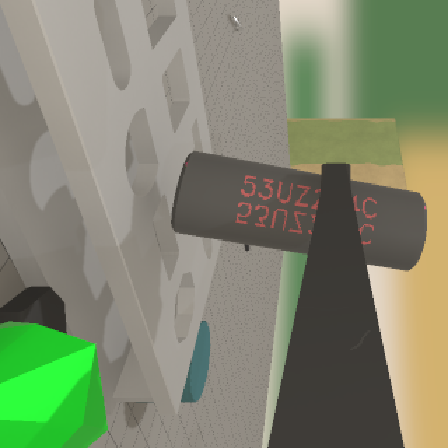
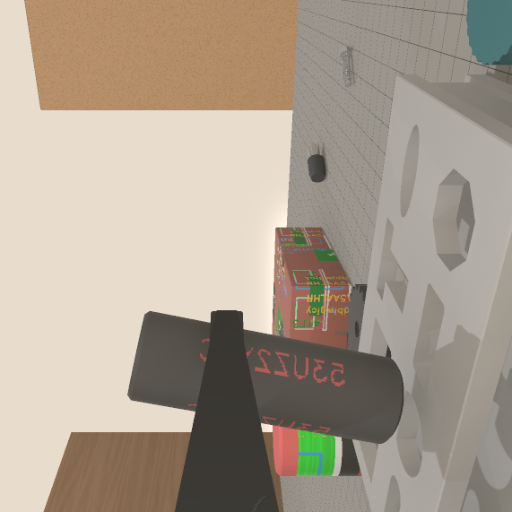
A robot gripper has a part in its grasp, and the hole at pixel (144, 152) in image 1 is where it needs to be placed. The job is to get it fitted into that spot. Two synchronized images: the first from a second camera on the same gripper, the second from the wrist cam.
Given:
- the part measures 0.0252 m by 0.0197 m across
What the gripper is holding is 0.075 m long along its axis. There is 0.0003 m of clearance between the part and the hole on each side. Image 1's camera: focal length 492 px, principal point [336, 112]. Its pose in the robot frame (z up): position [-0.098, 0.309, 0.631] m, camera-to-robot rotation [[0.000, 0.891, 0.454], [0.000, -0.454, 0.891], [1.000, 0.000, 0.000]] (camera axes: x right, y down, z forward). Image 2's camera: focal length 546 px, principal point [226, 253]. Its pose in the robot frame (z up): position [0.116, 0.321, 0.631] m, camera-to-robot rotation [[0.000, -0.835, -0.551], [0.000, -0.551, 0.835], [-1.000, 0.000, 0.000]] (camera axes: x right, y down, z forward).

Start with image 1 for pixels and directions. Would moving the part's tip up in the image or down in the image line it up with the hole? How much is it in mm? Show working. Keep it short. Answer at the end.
Tip at [181, 190], hole at [144, 152]
Gap along the axis ≈ 8.9 mm
Pushed straight in, it lands at [152, 190]
Its miss has a component of 38.3 px down in the image
Scale that way ≈ 3.38 px/mm
Offset = 38.3 / 3.38 = 11.3 mm
So: up, 11.3 mm

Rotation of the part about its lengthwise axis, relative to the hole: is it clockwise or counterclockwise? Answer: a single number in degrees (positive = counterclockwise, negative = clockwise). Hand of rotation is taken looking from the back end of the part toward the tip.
-3

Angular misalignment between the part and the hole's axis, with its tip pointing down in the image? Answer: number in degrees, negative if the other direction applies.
-10

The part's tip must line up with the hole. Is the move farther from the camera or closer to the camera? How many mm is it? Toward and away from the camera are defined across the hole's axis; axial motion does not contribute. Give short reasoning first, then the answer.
Image 1: tip at [181, 190], hole at [144, 152]
Image 2: tip at [385, 400], hole at [407, 432]
Let g be the gap along the axis, d the offset away from image 1's camera, and s the offset downward in image 1
s ≈ 11.3 mm
In image 1 it looks 11.1 mm out along the axis: 0.93 g + 0.36 d - 0.01 s = 11.1
In image 2 it looks -9.1 mm across the axis (down is positive): -1.0 d - 0.08 s = -9.1
Solving: g = 8.9 mm, d = 8.2 mm
So: closer, 8.2 mm

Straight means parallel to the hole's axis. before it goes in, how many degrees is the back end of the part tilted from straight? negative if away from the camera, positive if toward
-9°
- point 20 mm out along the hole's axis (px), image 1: [212, 152]
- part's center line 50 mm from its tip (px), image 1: [340, 218]
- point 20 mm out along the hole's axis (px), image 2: [343, 432]
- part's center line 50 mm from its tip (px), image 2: [221, 369]
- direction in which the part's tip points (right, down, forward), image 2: [0.97, 0.20, 0.11]
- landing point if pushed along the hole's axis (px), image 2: [415, 400]

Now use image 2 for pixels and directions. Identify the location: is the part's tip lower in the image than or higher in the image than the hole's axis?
higher

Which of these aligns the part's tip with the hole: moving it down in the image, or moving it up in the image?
down
